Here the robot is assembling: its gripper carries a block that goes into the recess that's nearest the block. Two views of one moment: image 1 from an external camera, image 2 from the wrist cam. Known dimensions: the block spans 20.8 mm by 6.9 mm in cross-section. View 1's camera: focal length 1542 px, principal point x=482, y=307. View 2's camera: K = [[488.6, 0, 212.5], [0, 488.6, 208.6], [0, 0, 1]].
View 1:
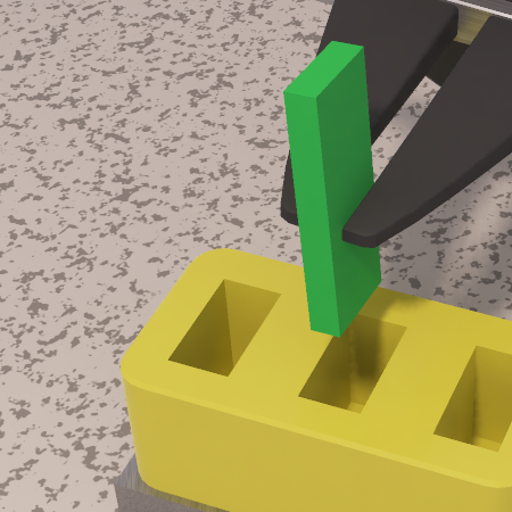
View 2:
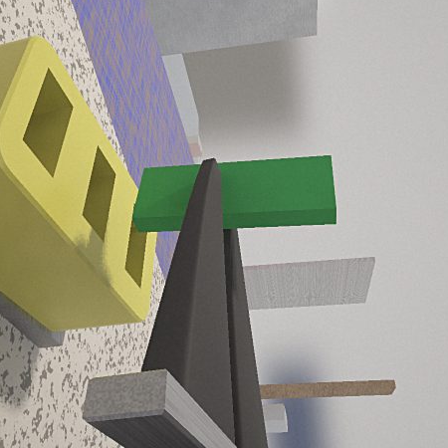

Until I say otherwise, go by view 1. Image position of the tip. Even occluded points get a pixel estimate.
x=346, y=305

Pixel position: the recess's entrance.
x=353, y=360

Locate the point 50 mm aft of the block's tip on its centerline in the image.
x=327, y=105

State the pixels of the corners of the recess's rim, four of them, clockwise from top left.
x=347, y=311, x=407, y=327, x=360, y=413, x=297, y=396

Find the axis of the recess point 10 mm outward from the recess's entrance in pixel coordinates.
x=352, y=328

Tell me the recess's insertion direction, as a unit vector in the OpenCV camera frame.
[-0.04, 0.73, 0.69]

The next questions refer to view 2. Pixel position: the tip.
x=141, y=199

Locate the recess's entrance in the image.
x=100, y=192

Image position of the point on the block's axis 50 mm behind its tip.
x=304, y=190

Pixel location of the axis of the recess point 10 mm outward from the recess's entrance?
x=129, y=187

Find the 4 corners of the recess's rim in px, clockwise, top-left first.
x=97, y=145, x=116, y=174, x=103, y=242, x=82, y=215

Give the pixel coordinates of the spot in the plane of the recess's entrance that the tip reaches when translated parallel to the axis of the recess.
x=102, y=205

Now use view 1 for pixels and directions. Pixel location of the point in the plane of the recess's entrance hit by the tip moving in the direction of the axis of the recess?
x=348, y=348

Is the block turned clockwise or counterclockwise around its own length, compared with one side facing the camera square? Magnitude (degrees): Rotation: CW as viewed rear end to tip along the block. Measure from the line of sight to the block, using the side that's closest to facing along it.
clockwise, 29°

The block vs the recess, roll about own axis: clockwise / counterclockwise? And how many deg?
clockwise, 3°

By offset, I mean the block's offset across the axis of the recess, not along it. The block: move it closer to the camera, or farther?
Closer

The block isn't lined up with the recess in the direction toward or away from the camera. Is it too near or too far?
Too far

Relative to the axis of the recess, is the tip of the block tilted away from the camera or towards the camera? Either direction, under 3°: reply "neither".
towards

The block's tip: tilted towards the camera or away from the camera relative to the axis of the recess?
towards

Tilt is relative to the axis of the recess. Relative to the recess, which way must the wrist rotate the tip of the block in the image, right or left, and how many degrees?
Left, 3 degrees

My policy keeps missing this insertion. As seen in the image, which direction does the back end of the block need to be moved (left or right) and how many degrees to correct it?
Right, 3 degrees

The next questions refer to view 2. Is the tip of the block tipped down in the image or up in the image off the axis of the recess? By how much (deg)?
up, 6°
